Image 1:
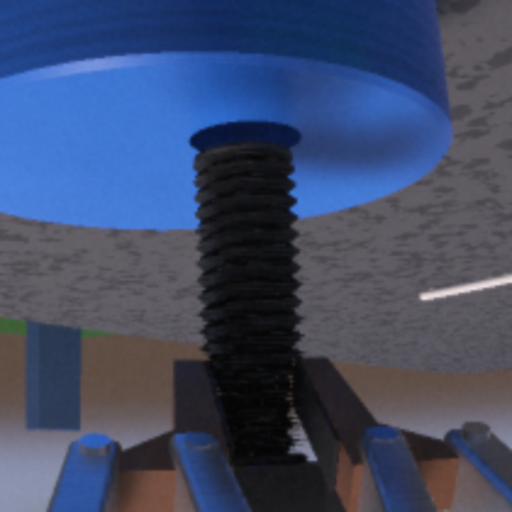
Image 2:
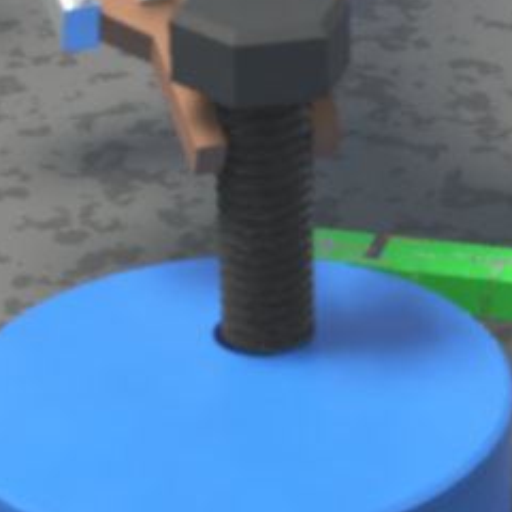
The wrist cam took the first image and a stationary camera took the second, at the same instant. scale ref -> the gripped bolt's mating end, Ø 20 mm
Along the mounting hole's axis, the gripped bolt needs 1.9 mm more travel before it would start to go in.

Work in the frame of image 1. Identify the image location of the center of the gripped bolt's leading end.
(243, 155)
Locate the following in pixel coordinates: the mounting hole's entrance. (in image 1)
(245, 139)
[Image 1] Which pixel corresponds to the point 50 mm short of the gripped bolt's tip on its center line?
(254, 418)
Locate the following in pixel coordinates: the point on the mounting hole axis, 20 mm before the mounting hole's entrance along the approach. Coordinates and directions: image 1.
(249, 243)
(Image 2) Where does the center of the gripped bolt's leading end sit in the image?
(268, 331)
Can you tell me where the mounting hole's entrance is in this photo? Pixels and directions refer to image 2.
(264, 331)
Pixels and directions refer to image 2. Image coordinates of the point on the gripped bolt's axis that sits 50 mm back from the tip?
(263, 111)
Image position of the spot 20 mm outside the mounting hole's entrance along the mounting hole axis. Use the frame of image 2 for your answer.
(261, 246)
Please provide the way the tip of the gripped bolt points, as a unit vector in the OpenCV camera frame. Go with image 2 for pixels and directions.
[-0.05, 0.88, 0.47]
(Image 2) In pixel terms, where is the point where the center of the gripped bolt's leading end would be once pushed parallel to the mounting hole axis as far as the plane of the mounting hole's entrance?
(268, 339)
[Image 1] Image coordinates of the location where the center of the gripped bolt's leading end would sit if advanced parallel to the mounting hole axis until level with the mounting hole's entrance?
(242, 145)
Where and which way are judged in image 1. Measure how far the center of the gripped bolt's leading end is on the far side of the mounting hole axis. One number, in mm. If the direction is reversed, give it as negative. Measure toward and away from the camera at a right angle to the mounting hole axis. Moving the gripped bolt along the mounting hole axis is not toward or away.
+4
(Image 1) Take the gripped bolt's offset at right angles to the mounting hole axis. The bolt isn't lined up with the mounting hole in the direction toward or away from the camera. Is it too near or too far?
Too far
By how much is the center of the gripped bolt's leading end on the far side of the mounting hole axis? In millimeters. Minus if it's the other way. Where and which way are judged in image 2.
-3
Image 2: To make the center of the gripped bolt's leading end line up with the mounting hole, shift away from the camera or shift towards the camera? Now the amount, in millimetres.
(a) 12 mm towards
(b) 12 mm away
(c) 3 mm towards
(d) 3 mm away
d
